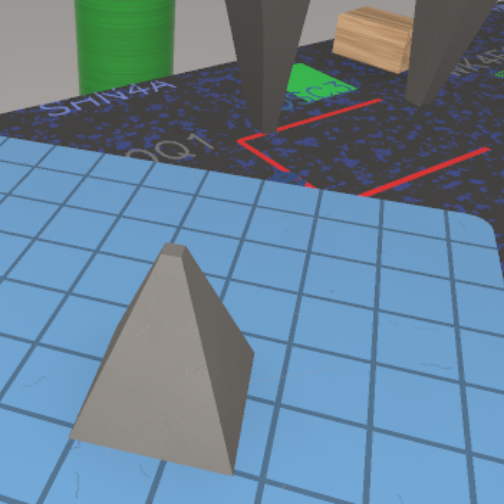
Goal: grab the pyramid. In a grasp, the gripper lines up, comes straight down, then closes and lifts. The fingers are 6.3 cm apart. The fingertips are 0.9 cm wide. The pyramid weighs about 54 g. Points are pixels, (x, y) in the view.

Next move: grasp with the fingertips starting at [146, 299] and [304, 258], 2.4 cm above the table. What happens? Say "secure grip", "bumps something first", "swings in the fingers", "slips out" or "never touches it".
bumps something first
